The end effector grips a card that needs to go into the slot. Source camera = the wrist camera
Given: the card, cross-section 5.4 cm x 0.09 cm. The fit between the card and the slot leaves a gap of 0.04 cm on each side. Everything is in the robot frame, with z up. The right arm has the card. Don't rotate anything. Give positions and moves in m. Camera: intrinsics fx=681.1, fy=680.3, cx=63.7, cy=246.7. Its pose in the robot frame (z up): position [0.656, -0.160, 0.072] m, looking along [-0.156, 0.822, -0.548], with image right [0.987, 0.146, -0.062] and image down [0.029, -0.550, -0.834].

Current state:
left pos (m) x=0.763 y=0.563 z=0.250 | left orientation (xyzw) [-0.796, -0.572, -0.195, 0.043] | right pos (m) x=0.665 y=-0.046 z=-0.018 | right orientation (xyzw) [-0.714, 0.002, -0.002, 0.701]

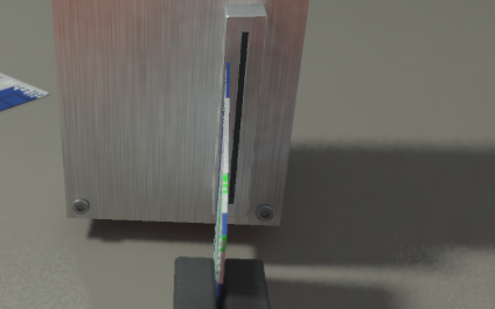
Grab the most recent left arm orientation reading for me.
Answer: [-0.796, -0.572, -0.195, 0.043]
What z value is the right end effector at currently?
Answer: -0.018
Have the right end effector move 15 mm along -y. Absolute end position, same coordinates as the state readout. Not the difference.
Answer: x=0.665 y=-0.061 z=-0.018
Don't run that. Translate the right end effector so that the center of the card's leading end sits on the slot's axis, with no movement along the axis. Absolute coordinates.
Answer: x=0.669 y=-0.046 z=-0.013
